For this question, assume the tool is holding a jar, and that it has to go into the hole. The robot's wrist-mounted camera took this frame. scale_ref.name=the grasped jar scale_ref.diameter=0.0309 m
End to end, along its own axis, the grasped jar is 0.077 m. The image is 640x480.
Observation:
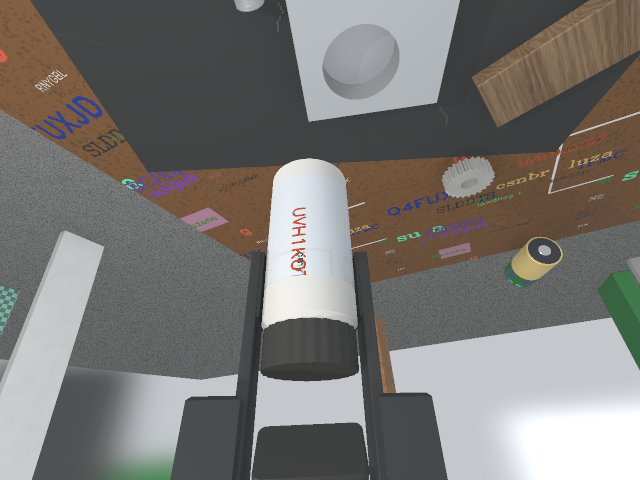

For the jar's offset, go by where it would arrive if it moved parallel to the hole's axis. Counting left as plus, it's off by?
29.2 mm
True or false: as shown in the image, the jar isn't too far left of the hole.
False
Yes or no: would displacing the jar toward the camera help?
Yes
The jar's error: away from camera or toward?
Away from the camera.
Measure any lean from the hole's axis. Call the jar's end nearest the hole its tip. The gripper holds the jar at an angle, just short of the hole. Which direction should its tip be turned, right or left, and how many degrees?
Left, 2 degrees
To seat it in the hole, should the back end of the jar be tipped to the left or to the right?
right
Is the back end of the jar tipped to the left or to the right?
left
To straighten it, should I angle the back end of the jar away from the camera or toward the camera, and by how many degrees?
Away from the camera, 3 degrees
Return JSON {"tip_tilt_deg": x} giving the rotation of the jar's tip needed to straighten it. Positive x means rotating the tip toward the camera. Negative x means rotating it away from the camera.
{"tip_tilt_deg": 3}
